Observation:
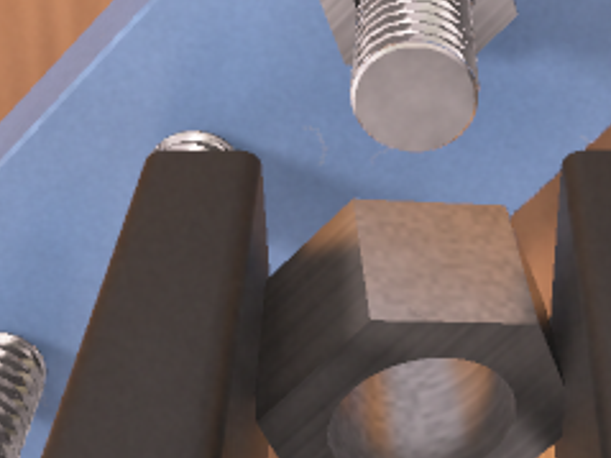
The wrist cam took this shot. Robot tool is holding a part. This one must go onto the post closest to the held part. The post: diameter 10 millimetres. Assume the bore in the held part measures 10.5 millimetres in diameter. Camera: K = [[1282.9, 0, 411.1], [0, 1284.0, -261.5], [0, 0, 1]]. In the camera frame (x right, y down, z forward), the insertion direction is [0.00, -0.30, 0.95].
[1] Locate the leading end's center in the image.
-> x=400, y=294
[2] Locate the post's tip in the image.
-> x=414, y=99
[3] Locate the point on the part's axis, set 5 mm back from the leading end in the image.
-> x=413, y=367
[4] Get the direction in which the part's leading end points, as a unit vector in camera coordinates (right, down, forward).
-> [-0.15, -0.45, 0.88]
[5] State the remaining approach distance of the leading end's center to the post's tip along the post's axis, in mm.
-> 19.5 mm
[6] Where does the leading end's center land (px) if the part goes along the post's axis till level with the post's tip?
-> x=402, y=110
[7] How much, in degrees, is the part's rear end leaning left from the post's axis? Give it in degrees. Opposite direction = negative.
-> -9
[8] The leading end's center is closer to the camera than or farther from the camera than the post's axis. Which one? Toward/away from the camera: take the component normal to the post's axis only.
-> farther
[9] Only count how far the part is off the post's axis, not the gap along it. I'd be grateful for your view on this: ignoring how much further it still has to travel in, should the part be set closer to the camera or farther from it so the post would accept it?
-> closer
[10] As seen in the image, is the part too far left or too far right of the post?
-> Too far left
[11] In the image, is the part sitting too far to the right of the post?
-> No
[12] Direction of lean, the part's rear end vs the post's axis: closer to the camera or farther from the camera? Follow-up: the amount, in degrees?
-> farther, 9 degrees
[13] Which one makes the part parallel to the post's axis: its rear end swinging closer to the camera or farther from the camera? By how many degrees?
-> closer, 9 degrees
